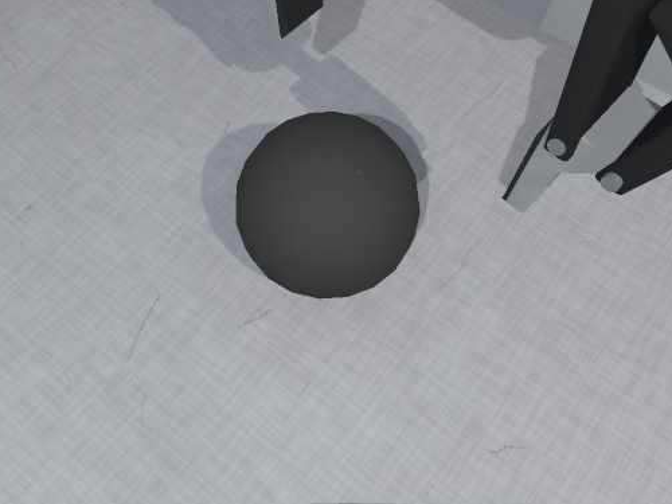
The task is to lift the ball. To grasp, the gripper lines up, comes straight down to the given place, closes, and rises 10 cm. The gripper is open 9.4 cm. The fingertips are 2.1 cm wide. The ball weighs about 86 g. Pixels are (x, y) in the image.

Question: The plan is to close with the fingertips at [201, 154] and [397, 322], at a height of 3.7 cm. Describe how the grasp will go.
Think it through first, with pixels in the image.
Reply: Way in: clear.
The fingers overlap it by 2.7 cm from their tips.
Width at the pads: 6.1 cm
Once gripped, the pads press on it about 15° from head-on.
Weight: about 86 g
Center of mass: [327, 208], 1.7 cm horizontally from the middle of where it's gripped
The pads can hold that.
Answer: It's held firmly, and lifts cleanly.
